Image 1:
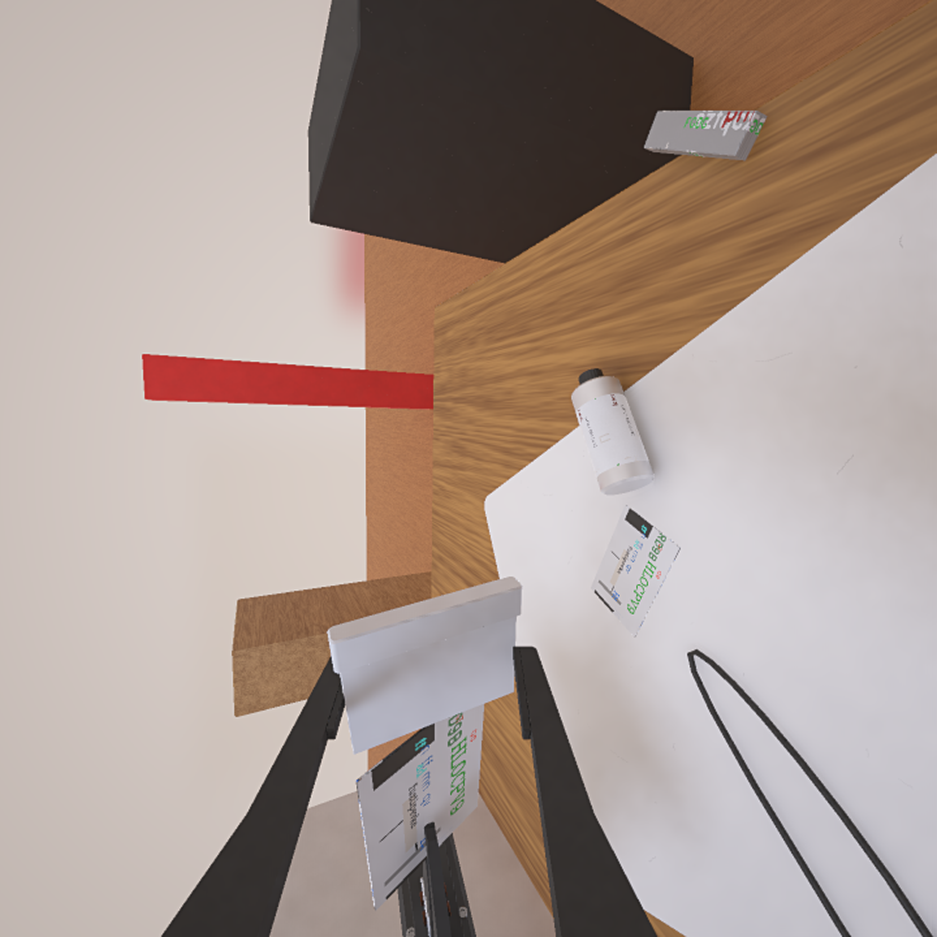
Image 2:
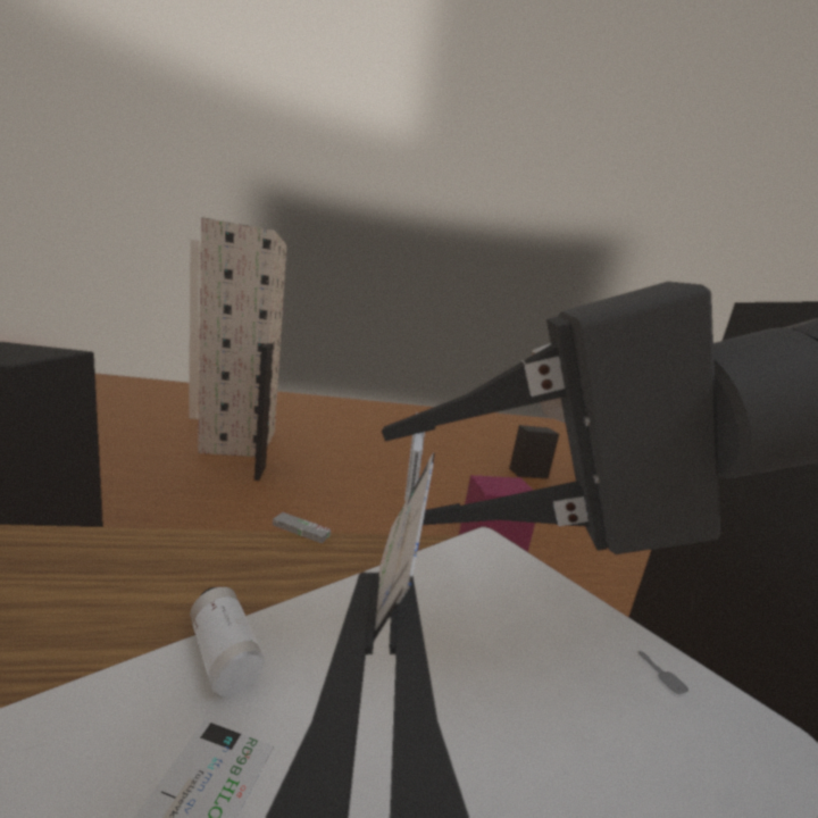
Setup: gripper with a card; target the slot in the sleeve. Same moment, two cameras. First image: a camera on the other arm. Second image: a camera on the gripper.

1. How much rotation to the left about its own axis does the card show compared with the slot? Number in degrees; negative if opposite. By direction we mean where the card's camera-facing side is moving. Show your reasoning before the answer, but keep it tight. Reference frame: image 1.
Across its tip, its midline runs from [360, 777] to [482, 681]
Matched to the slot, that would run from [351, 753] to [495, 698]
So it's rolled about 19° to the right
So: -19

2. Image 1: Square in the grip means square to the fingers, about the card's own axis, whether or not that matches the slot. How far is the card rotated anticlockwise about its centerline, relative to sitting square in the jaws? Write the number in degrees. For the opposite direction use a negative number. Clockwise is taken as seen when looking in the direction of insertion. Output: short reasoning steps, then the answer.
Across its tip, its midline runs from [360, 777] to [482, 681]
Square in the fingers, that would run from [350, 744] to [498, 706]
So it's rolled about 26° clockwise
So: -26

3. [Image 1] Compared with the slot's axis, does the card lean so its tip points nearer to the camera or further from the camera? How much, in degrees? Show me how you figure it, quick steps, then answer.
Tip at [427, 724]
50 mm back along its center line: [429, 806]
If it were straight, that would be at [434, 816]
The difference has a component of 10.6 px further from the camera
At about 2.85 px/mm, that's 10.6 / 2.85 = 3.7 mm
Its rear end leans asin(3.7 / 50) = 4° that way, so its tip points nearer to the camera
So: 4° nearer

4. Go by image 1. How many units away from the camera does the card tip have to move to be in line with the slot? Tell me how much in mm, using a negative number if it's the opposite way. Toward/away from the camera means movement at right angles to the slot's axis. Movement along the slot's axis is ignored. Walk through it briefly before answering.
Image 1: tip at [427, 724], slot at [437, 716]
Image 2: tip at [412, 492], slot at [411, 496]
Let g be the gap along the axis, d the offset away from image 1's camera, and s the offset to the right in image 1
s ≈ -3.5 mm
In image 1 it looks 1.9 mm out along the axis: 0.62 g - 0.78 d - 0.01 s = 1.9
In image 2 it looks 0.2 mm across the axis (right is positive): -0.97 d + 0.25 s = 0.2
Solving: g = 1.6 mm, d = -1.1 mm
So: 1.1

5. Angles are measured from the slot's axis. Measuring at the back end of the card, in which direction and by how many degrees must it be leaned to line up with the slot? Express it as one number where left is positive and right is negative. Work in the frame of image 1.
-2°

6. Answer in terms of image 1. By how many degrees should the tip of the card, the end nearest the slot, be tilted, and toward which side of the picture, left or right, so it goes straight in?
2° to the left
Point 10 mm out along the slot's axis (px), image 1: [438, 737]
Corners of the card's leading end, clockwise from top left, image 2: [432, 454], [433, 455], [393, 526], [392, 525]
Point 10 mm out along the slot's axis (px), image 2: [410, 507]
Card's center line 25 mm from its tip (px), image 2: [404, 521]
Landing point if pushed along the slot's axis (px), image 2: [412, 490]
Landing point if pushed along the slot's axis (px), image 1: [427, 721]
